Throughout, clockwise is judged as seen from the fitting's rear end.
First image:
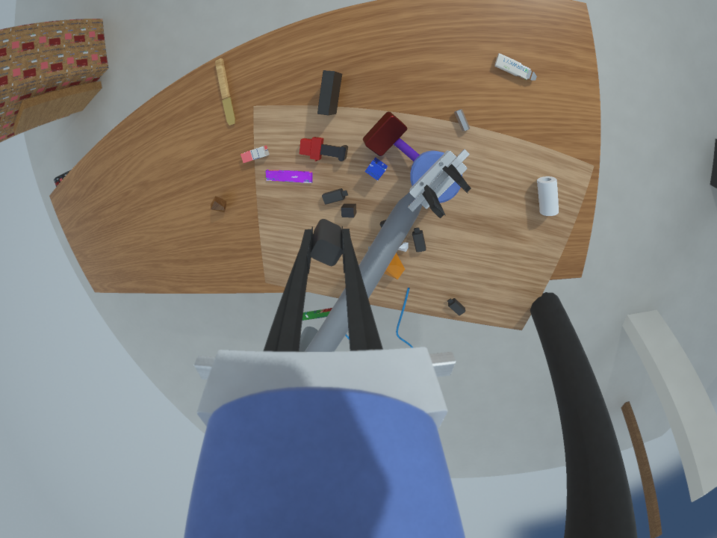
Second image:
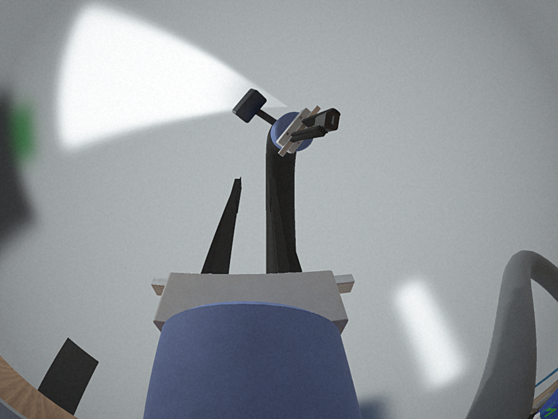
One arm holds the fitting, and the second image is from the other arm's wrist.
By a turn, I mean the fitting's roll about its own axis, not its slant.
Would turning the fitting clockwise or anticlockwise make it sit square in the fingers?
Anticlockwise
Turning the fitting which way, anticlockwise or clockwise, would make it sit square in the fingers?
Anticlockwise
